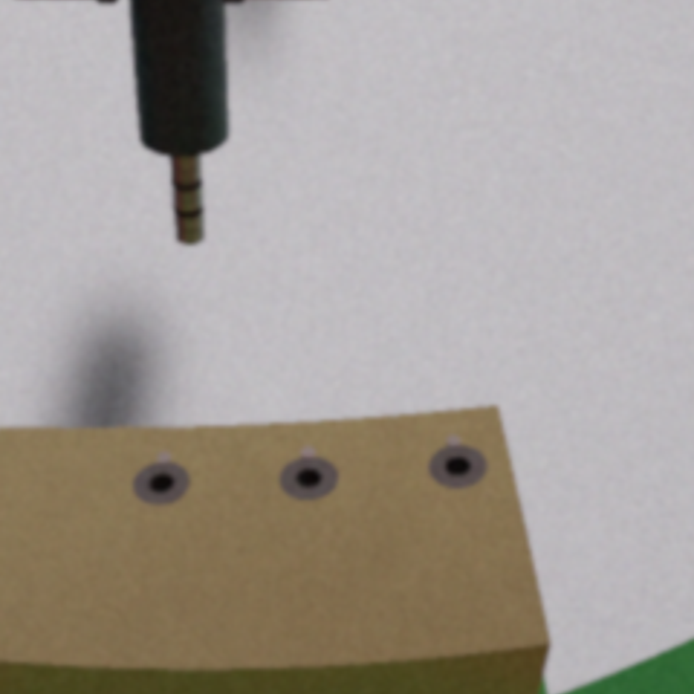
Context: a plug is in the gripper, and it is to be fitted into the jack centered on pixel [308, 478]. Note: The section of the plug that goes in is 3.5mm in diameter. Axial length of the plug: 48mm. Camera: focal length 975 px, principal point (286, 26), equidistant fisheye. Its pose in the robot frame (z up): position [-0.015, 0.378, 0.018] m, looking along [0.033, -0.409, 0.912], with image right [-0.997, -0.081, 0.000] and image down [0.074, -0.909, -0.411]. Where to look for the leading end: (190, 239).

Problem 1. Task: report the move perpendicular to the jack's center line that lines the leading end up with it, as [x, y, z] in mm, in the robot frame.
[-10.4, 0.0, 1.3]
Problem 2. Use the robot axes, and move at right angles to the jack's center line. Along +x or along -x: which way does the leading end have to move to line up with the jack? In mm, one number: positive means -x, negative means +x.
10.4
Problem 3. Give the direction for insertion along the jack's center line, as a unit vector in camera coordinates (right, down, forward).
[0.08, 0.91, 0.41]
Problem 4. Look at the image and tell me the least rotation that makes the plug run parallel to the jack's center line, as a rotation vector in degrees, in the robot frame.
[0, 0, -5]
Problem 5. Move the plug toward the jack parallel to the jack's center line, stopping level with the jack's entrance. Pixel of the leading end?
(235, 488)
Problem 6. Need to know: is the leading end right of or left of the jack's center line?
left
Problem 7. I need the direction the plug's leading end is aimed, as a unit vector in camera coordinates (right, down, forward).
[0.00, 0.91, 0.41]
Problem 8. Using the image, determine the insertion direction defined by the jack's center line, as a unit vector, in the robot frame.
[0.00, -1.00, 0.00]
